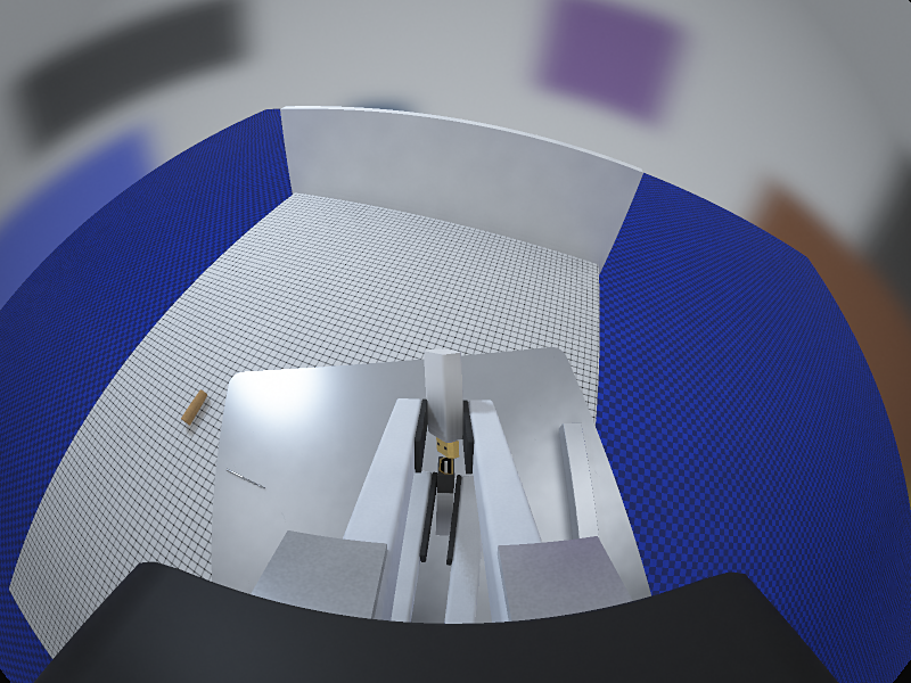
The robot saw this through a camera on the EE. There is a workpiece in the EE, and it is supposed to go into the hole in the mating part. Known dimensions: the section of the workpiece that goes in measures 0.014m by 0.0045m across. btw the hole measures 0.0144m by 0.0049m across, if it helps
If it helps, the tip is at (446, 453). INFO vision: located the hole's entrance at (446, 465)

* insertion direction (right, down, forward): [-0.04, 0.99, 0.15]
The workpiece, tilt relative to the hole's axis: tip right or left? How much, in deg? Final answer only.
5° right
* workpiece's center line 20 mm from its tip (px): (444, 412)
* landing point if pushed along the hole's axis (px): (446, 465)
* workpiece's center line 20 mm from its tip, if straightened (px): (448, 413)
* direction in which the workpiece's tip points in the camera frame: [0.04, 1.00, 0.08]
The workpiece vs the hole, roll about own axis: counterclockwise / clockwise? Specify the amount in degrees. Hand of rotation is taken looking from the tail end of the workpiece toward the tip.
31° counterclockwise
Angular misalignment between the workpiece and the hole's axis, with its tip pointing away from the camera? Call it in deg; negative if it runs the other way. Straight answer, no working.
-4
